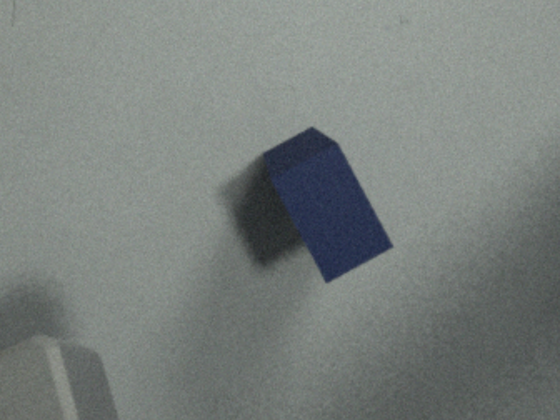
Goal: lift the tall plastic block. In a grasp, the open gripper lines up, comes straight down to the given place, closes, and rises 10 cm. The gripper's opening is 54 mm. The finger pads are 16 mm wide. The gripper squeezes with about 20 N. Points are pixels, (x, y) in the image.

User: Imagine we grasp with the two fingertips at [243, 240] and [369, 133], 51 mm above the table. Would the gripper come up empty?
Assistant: No
